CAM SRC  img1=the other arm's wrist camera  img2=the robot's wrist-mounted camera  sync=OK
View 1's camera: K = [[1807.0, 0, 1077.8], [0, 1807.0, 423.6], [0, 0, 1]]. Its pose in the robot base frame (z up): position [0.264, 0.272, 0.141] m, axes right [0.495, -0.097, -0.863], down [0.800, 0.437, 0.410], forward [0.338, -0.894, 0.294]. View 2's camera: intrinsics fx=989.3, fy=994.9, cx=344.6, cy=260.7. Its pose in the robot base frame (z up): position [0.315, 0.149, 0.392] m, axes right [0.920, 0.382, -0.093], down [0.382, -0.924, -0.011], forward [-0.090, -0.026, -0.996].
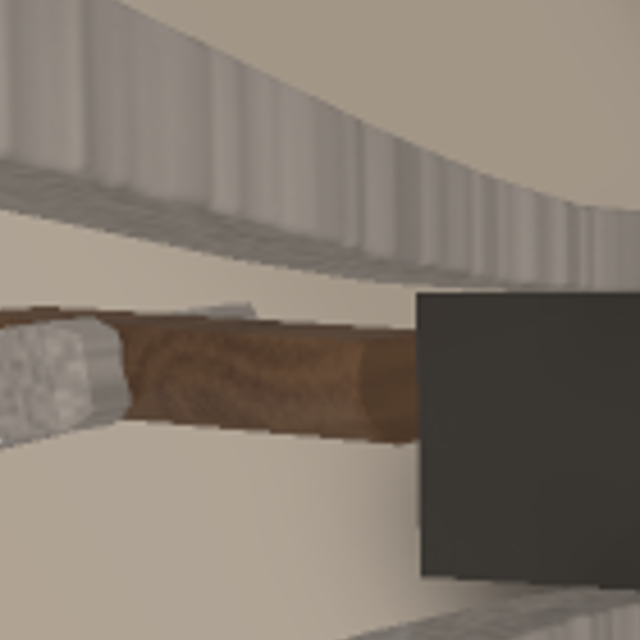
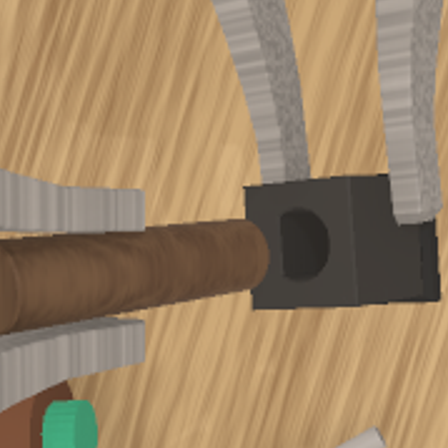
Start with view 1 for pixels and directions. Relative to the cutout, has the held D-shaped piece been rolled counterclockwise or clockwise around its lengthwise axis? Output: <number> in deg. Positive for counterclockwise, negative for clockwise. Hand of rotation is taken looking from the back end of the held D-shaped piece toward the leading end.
-5
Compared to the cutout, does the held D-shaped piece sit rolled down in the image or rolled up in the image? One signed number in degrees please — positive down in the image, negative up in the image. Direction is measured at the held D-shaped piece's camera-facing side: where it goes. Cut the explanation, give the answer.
+5
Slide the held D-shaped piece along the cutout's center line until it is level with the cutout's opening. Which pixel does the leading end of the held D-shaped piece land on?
(511, 377)
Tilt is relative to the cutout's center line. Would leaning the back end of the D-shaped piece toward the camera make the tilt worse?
No
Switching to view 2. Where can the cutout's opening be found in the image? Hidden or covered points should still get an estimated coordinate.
(297, 244)
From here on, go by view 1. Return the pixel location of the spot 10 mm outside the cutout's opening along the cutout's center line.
(405, 425)
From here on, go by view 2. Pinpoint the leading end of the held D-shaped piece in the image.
(241, 254)
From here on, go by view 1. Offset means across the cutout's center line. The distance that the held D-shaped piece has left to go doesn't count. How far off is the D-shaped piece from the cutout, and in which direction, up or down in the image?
4.2 mm up
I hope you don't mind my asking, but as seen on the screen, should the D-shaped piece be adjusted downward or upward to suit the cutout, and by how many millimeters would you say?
Downward, 4.2 mm
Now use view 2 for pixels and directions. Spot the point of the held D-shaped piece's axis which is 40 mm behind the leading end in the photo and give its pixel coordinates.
(46, 281)
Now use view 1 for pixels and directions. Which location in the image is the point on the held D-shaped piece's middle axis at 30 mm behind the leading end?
(145, 356)
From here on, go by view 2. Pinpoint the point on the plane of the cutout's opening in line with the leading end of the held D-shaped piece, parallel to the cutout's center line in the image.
(278, 251)
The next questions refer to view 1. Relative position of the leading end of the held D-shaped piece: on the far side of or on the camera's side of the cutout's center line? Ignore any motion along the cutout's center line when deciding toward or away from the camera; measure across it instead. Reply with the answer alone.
Far side
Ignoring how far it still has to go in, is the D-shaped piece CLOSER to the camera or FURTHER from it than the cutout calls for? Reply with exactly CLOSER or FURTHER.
FURTHER
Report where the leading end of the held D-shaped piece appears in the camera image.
(407, 375)
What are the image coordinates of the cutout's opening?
(504, 428)
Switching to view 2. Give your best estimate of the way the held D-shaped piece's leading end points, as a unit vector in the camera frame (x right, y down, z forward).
[0.54, -0.09, 0.83]
